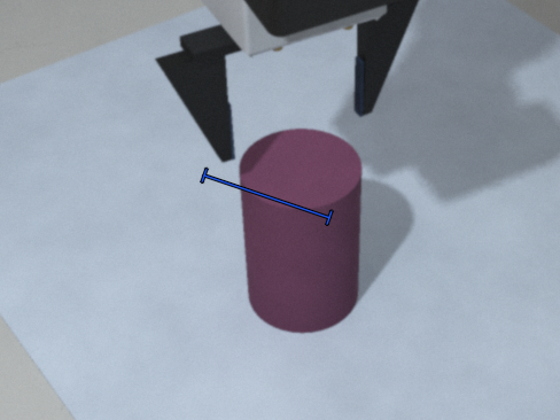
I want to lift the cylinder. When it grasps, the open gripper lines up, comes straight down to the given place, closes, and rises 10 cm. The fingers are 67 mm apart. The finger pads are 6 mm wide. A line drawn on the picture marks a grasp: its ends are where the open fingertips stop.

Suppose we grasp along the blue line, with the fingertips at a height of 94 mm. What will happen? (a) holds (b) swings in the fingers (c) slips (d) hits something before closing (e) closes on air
e
